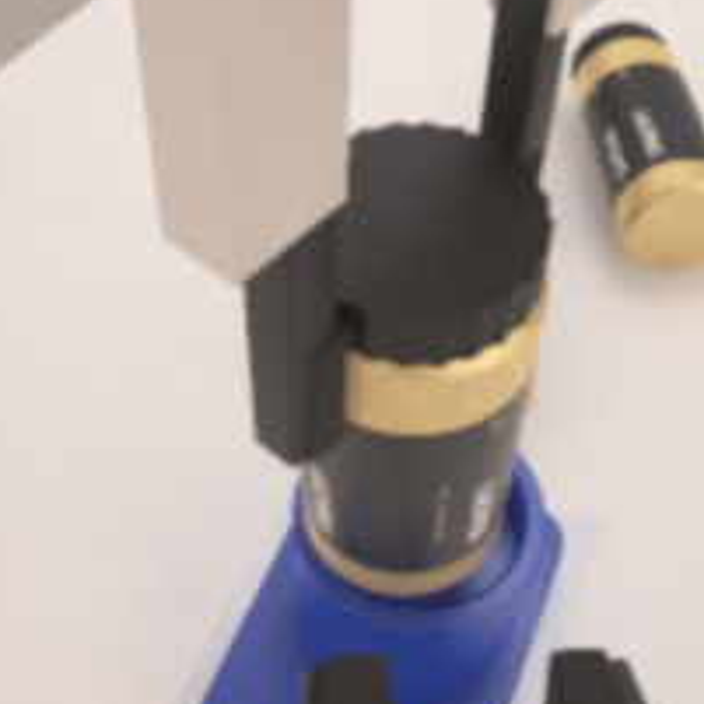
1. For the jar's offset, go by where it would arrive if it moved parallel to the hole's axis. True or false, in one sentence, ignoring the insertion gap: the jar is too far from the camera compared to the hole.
False, it is not too far from the camera.

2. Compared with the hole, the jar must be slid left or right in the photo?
Right

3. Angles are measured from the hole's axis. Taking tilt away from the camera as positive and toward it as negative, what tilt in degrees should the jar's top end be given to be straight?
+2°
